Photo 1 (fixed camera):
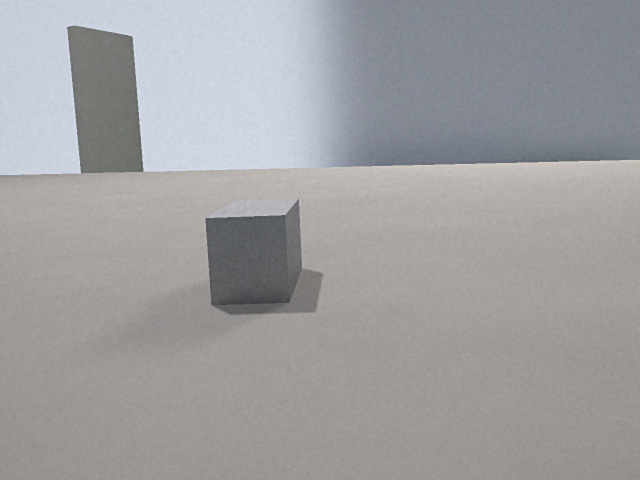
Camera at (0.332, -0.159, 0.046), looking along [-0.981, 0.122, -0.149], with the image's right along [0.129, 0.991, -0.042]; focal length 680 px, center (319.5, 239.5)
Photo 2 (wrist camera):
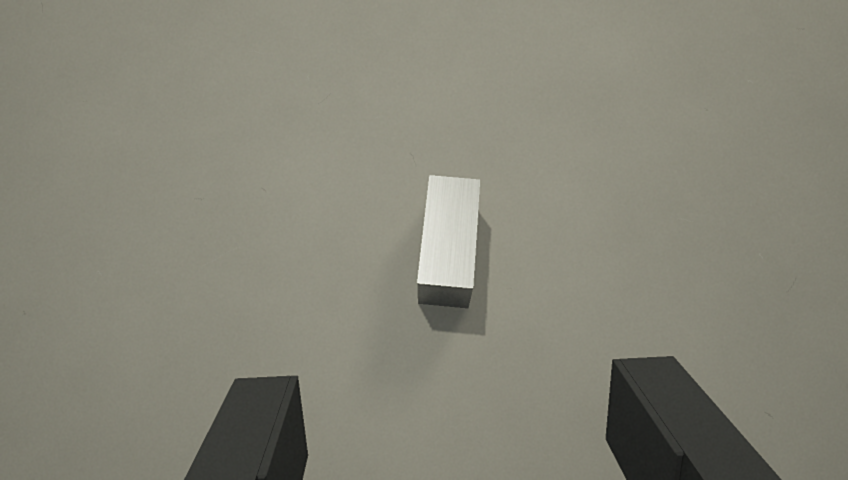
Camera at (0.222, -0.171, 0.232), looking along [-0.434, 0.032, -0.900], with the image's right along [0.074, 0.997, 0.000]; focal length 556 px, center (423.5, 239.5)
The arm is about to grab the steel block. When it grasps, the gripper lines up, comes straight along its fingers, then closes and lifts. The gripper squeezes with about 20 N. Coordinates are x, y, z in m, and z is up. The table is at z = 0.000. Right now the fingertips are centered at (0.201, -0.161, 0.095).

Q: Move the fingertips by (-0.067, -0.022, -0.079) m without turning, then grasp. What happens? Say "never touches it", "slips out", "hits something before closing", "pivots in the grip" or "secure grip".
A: hits something before closing

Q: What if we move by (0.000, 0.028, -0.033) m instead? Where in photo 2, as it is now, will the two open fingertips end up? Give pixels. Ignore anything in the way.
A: (421, 425) and (668, 412)

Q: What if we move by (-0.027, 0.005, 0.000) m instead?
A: (324, 304) and (602, 291)

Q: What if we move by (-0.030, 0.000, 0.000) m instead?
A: (306, 295) and (582, 281)

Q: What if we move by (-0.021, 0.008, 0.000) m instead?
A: (337, 326) and (621, 312)

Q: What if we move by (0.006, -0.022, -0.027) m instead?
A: (243, 458) and (506, 444)
